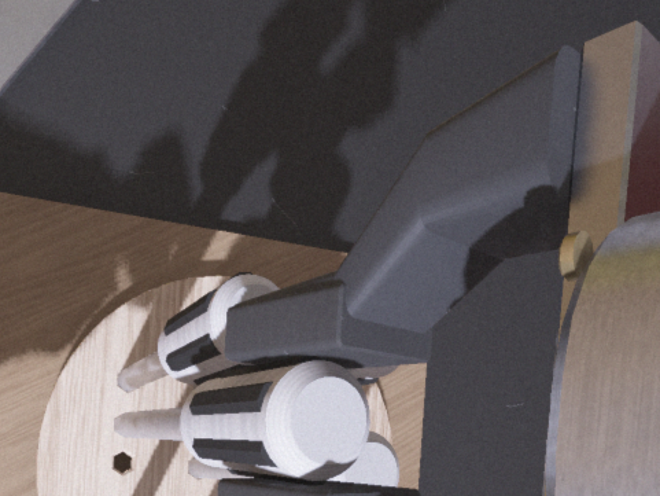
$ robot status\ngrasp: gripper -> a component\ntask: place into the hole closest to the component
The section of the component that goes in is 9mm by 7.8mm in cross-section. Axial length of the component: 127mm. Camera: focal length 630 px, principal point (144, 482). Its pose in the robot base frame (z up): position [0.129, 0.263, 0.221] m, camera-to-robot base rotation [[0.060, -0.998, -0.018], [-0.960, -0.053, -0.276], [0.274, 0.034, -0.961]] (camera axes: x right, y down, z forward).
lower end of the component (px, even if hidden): (124, 424)
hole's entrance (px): (123, 462)
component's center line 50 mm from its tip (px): (171, 424)
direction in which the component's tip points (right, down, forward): [-0.30, -0.08, 0.95]
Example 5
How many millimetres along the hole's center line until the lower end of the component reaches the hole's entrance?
Can't tell exactly from nearly end-on: roughly 9 to 35 mm. A side view would help.
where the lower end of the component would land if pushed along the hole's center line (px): (107, 428)
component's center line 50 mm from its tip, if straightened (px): (167, 415)
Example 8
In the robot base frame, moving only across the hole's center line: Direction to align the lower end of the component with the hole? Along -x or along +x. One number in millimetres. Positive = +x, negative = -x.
-13
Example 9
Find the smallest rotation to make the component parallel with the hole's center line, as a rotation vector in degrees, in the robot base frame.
[-2, 3, 0]
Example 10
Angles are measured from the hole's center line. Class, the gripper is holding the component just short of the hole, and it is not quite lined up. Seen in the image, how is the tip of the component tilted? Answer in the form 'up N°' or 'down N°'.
up 3°
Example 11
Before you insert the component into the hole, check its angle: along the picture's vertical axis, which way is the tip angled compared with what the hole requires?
Up
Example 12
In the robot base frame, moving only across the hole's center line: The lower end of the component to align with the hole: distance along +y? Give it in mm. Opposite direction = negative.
-8
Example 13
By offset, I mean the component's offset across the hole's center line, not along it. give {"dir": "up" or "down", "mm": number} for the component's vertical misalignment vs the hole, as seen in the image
{"dir": "up", "mm": 13}
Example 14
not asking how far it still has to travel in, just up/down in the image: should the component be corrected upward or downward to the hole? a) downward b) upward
a
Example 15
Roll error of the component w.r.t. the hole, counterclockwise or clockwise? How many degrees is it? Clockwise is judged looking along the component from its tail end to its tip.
counterclockwise, 2°
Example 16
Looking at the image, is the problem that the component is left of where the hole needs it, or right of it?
It's left of it.
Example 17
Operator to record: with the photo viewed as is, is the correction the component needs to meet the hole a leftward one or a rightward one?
Rightward
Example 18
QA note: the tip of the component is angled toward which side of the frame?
Left
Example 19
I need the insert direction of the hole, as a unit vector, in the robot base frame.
[0.00, 0.00, -1.00]
